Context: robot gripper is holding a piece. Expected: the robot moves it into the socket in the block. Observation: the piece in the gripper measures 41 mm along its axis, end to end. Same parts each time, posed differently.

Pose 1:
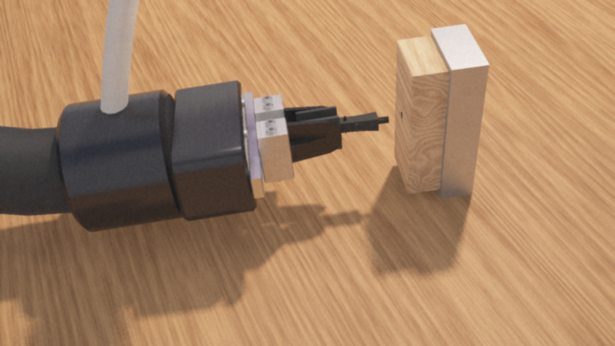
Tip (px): (388, 120)
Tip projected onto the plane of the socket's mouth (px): (401, 118)
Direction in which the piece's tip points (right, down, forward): [0.99, -0.11, 0.04]

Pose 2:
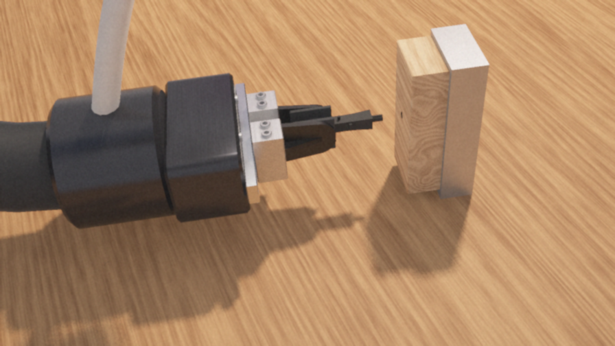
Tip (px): (382, 117)
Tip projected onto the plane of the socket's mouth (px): (401, 115)
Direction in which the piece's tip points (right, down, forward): [0.99, -0.14, 0.05]
